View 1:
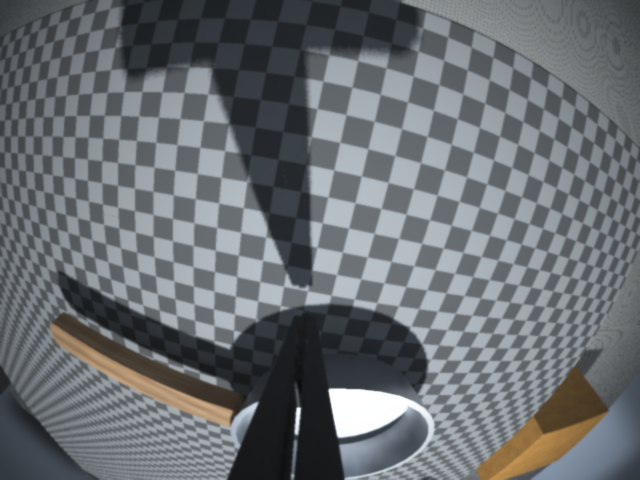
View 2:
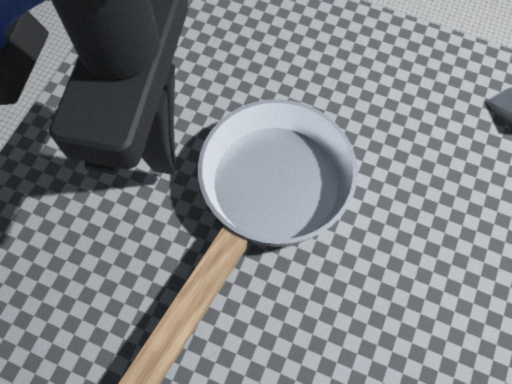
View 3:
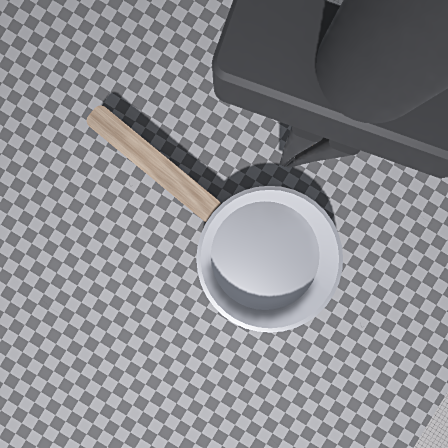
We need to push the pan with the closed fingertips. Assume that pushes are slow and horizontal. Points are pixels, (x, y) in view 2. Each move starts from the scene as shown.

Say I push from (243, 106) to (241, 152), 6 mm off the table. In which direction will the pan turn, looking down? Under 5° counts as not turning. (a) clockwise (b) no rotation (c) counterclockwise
c

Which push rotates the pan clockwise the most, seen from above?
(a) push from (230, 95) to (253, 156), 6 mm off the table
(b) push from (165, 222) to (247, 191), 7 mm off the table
(b)

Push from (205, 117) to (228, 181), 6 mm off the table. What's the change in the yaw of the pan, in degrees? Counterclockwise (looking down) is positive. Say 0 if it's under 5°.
17

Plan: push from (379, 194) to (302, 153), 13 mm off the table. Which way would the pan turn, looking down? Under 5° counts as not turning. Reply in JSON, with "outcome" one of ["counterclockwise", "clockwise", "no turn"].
{"outcome": "counterclockwise"}

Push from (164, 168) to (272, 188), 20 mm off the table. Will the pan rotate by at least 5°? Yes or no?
No

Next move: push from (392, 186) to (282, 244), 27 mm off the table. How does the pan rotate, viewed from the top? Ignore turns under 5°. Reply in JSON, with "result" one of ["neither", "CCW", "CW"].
{"result": "CW"}

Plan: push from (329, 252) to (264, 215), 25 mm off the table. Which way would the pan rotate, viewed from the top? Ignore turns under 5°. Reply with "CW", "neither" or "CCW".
CW

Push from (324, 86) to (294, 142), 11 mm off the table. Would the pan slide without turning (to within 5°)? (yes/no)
yes

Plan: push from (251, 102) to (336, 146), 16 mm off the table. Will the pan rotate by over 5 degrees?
Yes.
